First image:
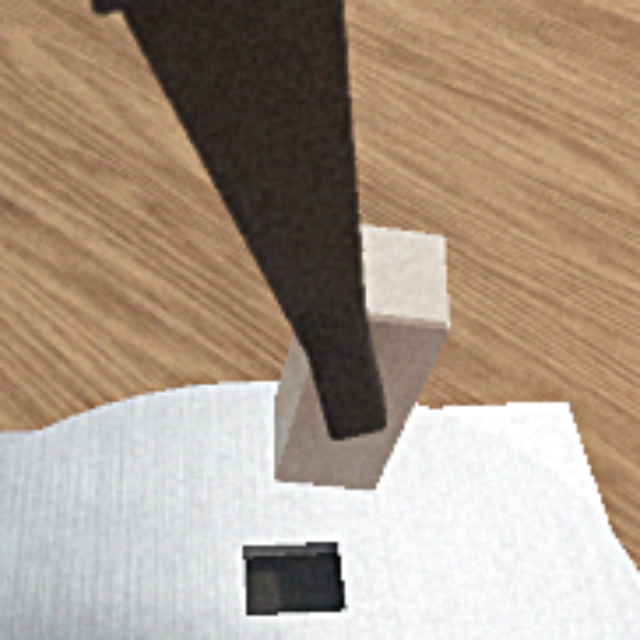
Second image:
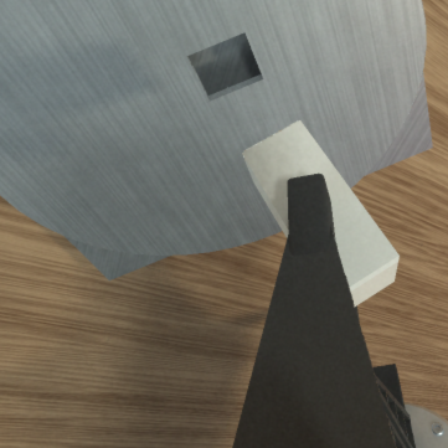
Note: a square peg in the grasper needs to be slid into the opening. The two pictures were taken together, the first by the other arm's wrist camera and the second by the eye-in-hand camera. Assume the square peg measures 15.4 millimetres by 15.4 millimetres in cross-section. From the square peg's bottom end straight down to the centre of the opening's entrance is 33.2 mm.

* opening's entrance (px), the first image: (293, 577)
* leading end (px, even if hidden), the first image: (323, 446)
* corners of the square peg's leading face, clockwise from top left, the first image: (277, 403), (367, 414), (369, 490), (277, 480)
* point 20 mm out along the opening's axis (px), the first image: (293, 492)
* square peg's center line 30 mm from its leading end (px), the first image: (372, 312)
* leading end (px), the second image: (274, 150)
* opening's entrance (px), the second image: (226, 68)
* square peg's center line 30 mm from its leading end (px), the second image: (344, 257)
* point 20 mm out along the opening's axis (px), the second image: (240, 110)
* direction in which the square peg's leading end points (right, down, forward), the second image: [-0.47, -0.68, 0.57]
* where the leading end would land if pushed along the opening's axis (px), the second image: (245, 75)
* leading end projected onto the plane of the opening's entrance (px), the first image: (320, 596)

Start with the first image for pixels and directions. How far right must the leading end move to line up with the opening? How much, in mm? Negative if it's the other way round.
-4.6

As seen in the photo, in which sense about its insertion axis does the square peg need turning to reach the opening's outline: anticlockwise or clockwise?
anticlockwise

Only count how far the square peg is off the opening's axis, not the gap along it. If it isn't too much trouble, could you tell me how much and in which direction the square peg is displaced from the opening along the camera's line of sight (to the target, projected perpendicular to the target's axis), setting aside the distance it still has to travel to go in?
4.5 mm toward the camera

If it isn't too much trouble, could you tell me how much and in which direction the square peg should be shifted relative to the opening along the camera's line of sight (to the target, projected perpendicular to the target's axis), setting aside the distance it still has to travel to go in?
4.5 mm away from the camera

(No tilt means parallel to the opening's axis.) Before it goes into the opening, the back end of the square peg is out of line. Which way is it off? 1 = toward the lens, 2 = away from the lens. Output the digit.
1

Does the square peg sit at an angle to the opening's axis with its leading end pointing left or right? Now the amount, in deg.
left, 11.6°

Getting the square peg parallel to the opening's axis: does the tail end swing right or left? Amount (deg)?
left, 11.6°
